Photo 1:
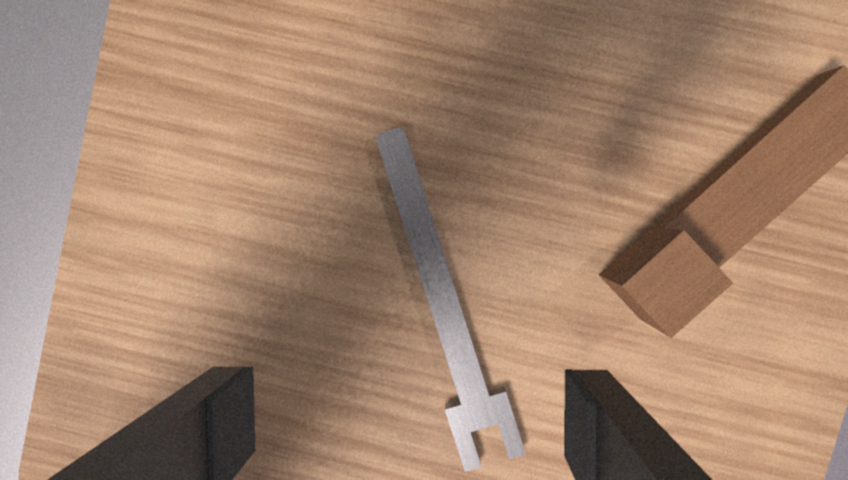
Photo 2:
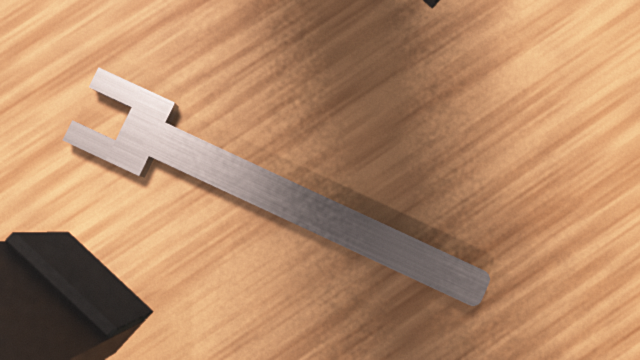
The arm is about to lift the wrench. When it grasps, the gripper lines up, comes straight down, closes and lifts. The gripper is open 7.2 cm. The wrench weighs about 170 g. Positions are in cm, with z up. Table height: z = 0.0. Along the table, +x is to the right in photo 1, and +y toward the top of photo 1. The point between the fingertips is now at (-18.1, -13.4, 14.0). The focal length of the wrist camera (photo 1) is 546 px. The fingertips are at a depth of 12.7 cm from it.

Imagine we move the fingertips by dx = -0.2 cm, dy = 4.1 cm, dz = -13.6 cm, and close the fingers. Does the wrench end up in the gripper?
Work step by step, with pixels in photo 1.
Open fingertips: (350, 220) and (501, 219)
Their height above the table: 0.4 cm
Way in: clear.
The fingers overlap it by 0.4 cm from their tips.
Width at the pads: 1.9 cm
Once gripped, the pads press on it head-on.
Weight: about 170 g
Center of mass: (447, 313), 4.7 cm horizontally from the middle of where it's gripped
The pads can hold that.
Answer: Yes.
